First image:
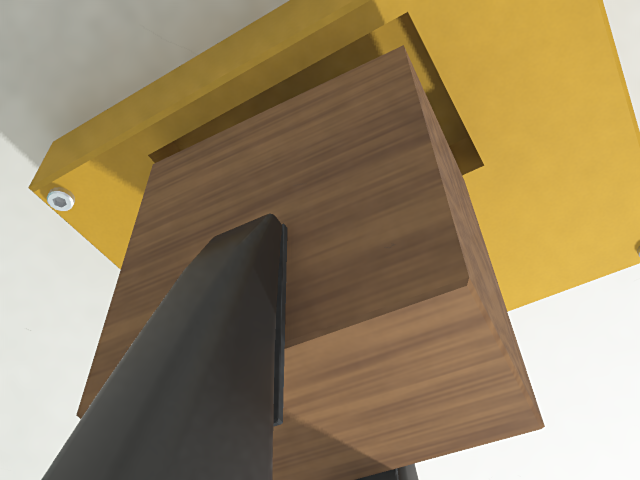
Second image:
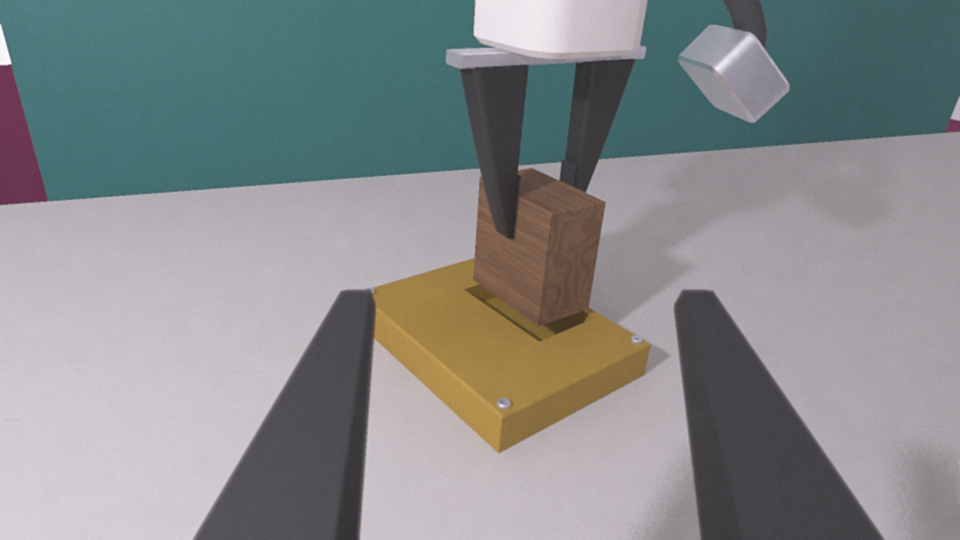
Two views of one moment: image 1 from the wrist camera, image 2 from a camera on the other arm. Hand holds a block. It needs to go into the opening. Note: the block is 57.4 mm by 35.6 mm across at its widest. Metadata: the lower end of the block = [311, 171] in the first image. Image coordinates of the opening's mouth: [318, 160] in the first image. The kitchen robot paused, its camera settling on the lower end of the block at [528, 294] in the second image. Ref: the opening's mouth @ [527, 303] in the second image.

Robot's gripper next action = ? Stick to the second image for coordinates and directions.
Twist the block 3.0° anticlockwise, as seen from its tail end. Then push it straight in.
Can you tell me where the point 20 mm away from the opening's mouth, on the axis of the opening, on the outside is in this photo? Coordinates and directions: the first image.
[320, 218]
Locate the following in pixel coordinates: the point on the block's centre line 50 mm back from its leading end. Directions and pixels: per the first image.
[315, 357]
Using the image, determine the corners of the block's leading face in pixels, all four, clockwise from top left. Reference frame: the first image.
[157, 163], [401, 47], [460, 178], [242, 265]
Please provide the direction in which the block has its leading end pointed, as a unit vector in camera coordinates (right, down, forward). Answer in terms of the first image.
[-0.02, -0.66, 0.75]
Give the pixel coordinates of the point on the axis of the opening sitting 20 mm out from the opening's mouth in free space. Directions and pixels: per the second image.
[531, 271]
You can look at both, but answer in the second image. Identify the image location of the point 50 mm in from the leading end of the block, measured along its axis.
[538, 210]
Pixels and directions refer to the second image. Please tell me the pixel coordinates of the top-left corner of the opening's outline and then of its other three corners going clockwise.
[463, 289], [518, 271], [595, 318], [539, 341]
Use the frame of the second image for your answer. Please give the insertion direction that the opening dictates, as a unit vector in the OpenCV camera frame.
[-0.07, 0.89, 0.46]
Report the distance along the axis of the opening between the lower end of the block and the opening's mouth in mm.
4.8 mm
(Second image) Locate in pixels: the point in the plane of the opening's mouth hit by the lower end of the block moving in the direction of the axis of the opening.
[528, 301]
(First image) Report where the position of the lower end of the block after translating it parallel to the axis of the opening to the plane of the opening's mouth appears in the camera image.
[311, 158]
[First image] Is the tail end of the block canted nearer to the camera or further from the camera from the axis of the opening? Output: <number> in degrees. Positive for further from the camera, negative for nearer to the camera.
0.0
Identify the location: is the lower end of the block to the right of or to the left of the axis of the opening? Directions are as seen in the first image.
left
